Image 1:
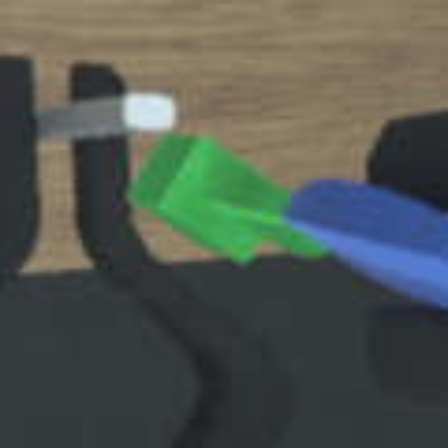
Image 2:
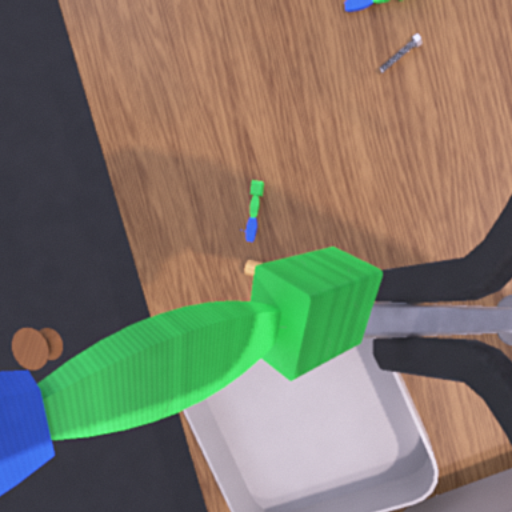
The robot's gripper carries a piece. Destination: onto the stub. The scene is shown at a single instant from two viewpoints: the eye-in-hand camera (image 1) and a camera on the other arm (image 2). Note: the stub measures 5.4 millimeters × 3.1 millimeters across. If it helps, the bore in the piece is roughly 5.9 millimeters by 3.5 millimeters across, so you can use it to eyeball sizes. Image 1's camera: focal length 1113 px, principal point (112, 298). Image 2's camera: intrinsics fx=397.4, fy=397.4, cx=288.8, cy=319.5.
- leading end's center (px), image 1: (184, 190)
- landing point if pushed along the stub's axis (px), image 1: (172, 190)
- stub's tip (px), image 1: (149, 111)
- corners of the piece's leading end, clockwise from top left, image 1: (164, 130), (244, 184), (204, 248), (123, 196)
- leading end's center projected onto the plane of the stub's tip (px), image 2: (359, 296)
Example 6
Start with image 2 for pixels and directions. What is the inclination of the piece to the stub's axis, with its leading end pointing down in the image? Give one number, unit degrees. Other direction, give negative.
-16
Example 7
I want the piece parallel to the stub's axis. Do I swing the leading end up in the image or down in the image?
down
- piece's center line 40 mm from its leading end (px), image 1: (379, 240)
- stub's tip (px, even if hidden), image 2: (317, 320)
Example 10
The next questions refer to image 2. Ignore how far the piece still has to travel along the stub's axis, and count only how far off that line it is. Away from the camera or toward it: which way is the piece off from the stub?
toward
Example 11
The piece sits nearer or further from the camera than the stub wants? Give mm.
Nearer, 7.2 mm.
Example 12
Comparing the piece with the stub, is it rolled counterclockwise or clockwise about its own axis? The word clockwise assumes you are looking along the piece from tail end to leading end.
clockwise
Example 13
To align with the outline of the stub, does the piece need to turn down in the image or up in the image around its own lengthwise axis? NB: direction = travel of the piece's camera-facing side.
up
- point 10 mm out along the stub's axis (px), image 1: (209, 104)
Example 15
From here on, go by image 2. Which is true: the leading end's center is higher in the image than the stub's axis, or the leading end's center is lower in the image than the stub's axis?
higher
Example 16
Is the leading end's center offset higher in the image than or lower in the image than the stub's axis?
higher
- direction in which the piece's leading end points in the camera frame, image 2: [0.70, -0.27, 0.66]
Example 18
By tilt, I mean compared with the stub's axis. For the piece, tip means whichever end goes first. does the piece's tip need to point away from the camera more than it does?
no
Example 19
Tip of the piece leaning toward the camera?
No
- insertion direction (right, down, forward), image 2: [0.78, 0.00, 0.62]
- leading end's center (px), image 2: (347, 295)
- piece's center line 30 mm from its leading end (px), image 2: (63, 405)
